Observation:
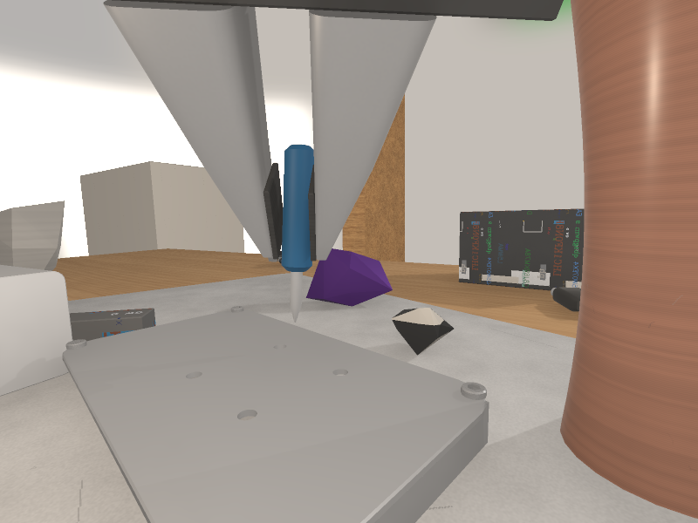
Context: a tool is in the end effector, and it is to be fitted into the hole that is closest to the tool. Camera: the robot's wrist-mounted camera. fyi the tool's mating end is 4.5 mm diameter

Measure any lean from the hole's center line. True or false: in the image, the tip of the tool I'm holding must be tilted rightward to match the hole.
True
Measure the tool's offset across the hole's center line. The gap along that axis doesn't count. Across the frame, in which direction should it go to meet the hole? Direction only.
left
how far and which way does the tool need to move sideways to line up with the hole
6 mm left
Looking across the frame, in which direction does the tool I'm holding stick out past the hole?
To the right.
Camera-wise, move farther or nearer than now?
Farther
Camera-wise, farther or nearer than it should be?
Nearer
